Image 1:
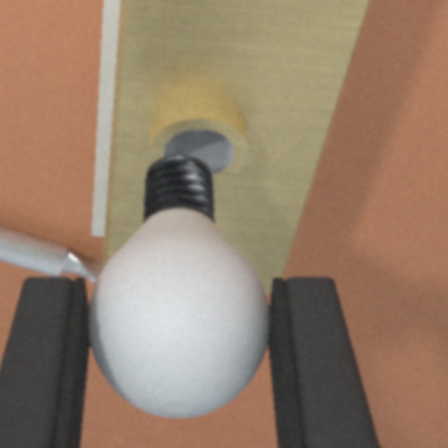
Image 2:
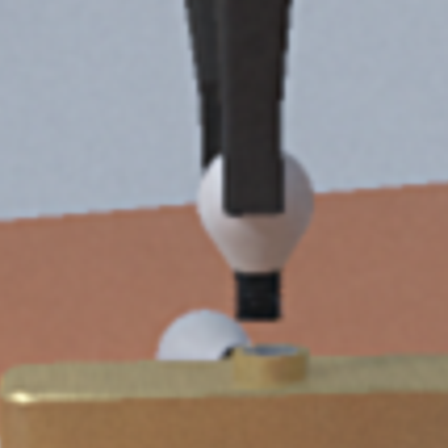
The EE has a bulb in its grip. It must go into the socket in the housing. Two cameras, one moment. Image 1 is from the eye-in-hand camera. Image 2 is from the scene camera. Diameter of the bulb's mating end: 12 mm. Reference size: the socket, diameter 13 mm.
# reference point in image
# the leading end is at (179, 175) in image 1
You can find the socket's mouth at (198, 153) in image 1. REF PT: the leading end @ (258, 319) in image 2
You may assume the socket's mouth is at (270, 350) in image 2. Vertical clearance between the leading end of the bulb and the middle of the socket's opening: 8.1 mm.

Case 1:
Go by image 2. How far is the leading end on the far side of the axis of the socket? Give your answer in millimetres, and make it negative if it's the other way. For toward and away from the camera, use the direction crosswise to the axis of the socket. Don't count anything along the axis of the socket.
-4.1
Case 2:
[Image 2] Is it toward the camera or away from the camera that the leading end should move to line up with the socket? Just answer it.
away
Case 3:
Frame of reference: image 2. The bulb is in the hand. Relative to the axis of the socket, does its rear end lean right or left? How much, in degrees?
0°
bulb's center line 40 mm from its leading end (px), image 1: (179, 402)
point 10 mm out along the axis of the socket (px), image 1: (200, 196)
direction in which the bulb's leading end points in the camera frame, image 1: [0.00, -0.65, 0.76]
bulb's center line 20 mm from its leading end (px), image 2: (257, 233)
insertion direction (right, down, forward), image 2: [0.03, 0.99, 0.17]
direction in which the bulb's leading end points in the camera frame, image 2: [0.03, 0.99, 0.17]
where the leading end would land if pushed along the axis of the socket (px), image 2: (259, 353)
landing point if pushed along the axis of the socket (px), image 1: (179, 141)
